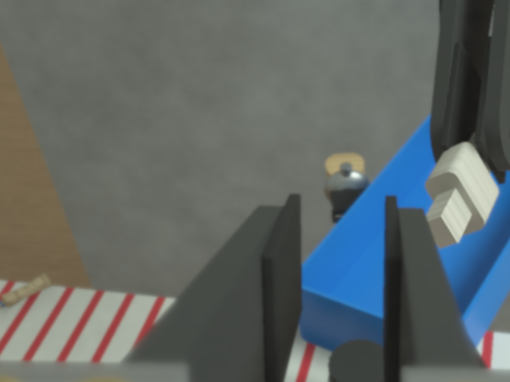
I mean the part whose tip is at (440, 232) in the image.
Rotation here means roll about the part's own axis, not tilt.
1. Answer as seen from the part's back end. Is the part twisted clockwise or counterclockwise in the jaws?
Clockwise
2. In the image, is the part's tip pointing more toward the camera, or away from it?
Toward
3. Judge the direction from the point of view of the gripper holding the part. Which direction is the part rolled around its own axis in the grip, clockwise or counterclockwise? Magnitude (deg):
16° clockwise
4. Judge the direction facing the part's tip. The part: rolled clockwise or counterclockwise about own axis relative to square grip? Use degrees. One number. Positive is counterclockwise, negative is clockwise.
+16
